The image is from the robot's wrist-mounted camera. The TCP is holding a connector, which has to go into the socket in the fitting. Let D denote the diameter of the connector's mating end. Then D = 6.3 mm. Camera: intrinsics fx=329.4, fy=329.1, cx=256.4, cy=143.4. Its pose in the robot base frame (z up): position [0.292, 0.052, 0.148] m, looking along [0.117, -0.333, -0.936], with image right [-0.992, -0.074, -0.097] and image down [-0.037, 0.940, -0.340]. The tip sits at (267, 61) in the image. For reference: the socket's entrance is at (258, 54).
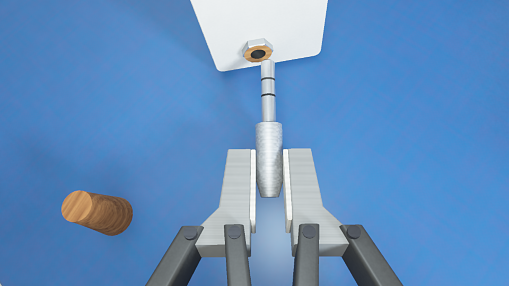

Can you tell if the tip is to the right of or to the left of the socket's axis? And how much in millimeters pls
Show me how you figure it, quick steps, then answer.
Tip at (267, 61), socket at (258, 54)
Gap along the axis ≈ 4.8 mm
Pushed straight in, it lands at (266, 52)
Its miss has a component of 8.3 px right
Scale that way ≈ 2.19 px/mm
Offset = 8.3 / 2.19 = 3.8 mm
So: right, 3.8 mm
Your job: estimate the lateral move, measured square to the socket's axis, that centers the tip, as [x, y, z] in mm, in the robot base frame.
[3.7, 0.8, -0.4]
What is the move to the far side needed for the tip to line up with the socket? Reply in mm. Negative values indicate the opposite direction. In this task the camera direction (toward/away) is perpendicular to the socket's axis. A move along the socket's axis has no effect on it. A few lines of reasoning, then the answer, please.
Tip at (267, 61), socket at (258, 54)
Gap along the axis ≈ 4.8 mm
Pushed straight in, it lands at (266, 52)
Its miss has a component of 0.4 px to the near side
Scale that way ≈ 1.31 px/mm
Offset = 0.4 / 1.31 = 0.3 mm
So: +0.3
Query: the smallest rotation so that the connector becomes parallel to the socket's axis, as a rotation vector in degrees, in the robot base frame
[8, 2, 8]
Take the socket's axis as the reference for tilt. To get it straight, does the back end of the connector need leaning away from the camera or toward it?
Toward the camera
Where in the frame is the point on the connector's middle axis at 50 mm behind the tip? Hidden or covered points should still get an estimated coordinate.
(269, 171)
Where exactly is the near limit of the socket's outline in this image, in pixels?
(257, 49)
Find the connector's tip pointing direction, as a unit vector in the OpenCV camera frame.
[-0.01, -0.98, 0.20]
